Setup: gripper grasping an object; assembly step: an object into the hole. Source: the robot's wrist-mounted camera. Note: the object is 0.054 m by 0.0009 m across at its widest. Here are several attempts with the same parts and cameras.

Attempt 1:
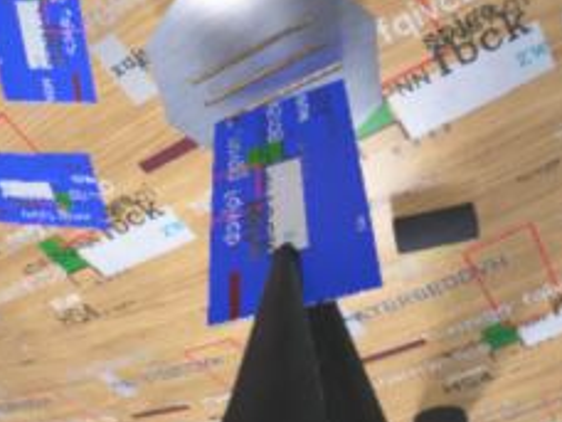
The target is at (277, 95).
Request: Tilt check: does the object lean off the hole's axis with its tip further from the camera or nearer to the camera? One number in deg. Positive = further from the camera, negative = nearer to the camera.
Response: -12
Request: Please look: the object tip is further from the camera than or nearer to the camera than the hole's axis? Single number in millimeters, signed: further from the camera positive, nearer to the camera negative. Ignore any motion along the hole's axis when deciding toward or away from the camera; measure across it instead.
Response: 0.2
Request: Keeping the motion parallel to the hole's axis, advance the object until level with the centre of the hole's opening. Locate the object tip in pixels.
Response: (278, 95)

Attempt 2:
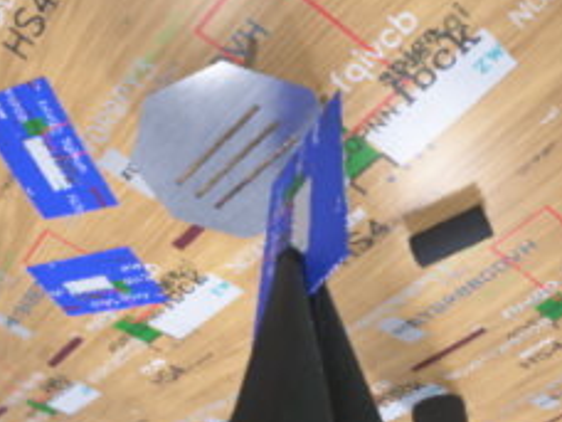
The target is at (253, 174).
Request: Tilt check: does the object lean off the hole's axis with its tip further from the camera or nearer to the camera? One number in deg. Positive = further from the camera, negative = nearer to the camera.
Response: 1
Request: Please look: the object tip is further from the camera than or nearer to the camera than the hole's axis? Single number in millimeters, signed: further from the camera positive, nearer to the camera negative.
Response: -23.0
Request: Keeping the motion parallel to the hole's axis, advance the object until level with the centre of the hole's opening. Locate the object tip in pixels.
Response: (304, 134)

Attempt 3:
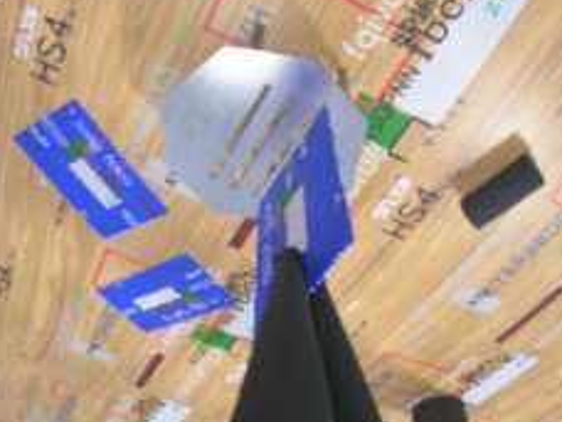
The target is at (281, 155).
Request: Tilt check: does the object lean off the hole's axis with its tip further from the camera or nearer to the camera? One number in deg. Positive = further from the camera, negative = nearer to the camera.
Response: 7
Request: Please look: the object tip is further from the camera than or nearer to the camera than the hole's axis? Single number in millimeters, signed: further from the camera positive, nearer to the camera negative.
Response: -9.0
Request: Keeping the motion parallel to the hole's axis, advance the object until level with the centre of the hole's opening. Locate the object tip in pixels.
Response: (292, 139)

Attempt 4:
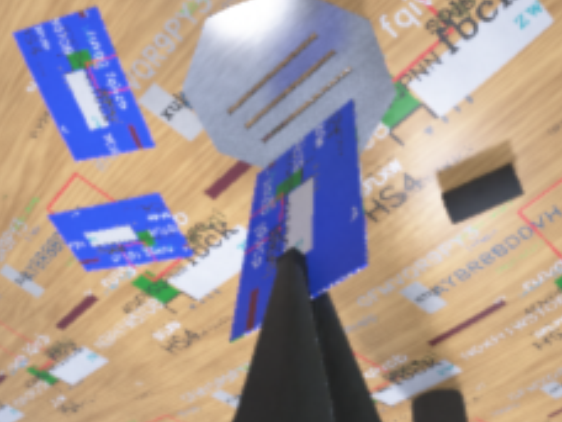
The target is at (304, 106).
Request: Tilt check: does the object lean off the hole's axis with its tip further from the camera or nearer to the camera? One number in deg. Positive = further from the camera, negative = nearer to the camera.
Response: 0
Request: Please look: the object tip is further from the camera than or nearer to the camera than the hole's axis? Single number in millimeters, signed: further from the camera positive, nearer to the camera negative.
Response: 0.0
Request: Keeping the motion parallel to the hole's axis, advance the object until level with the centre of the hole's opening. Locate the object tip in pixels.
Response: (304, 106)
